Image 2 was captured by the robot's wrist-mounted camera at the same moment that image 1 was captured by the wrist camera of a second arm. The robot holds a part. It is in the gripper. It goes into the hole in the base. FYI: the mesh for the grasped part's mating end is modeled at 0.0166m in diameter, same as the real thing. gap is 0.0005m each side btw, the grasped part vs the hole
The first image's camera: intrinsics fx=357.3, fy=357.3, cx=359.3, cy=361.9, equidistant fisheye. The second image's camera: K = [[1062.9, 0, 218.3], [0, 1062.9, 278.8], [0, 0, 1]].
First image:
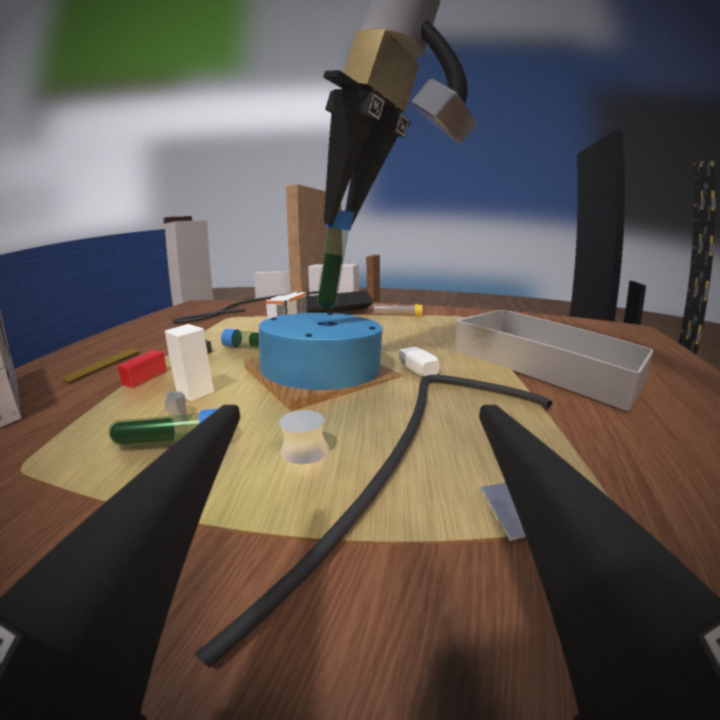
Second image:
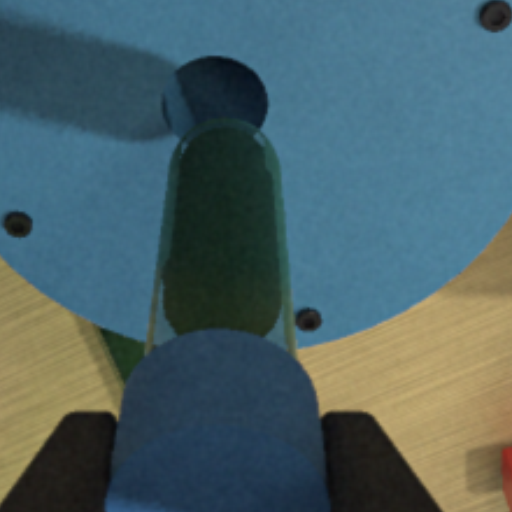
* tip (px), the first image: (325, 308)
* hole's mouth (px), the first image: (327, 323)
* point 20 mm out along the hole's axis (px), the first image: (328, 300)
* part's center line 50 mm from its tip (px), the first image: (335, 248)
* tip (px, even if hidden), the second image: (225, 152)
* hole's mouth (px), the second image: (214, 105)
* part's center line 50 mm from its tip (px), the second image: (221, 327)
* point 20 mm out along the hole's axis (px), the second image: (214, 170)
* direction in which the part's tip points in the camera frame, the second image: [0.01, -0.50, 0.87]
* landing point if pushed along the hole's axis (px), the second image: (224, 110)
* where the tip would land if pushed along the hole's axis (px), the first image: (325, 323)
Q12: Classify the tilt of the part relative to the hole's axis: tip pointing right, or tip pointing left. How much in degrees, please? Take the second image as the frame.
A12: right, 1 degree
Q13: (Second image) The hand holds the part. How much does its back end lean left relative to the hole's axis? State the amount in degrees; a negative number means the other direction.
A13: 1
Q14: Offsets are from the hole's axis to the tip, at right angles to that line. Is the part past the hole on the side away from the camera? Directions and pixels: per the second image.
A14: Yes
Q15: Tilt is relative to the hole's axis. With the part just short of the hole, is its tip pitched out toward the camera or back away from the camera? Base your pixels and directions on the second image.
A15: Back away from the camera
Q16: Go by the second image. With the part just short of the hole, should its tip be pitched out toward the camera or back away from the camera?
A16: Out toward the camera
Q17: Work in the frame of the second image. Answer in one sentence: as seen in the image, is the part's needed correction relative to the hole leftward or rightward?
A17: Its needed correction is leftward.
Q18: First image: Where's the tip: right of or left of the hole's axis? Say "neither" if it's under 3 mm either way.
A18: neither
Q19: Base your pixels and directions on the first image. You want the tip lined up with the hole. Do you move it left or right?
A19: right
